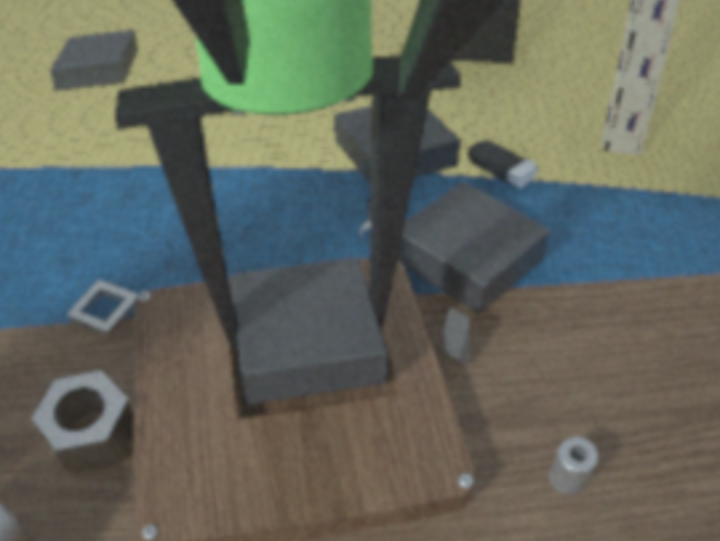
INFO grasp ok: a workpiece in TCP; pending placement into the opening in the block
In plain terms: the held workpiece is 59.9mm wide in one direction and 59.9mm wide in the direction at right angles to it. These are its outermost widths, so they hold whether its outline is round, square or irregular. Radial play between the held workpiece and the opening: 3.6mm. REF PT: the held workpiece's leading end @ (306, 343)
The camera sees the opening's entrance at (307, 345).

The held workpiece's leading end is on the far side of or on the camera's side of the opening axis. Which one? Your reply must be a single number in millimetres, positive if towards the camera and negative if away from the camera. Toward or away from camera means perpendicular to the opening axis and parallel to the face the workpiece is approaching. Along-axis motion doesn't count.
-0.1

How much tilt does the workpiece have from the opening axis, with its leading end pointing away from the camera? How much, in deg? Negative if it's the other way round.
0
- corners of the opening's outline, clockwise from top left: (228, 304), (363, 284), (395, 391), (241, 415)
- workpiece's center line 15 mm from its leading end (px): (304, 321)
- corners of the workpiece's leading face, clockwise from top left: (237, 307), (356, 290), (383, 383), (250, 403)
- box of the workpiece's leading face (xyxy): [237, 290, 383, 403]
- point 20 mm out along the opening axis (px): (304, 315)
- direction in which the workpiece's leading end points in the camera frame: [0.02, 0.67, 0.74]
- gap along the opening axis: 1.4 mm
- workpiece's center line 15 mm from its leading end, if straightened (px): (304, 321)
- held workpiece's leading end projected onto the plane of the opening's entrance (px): (306, 345)
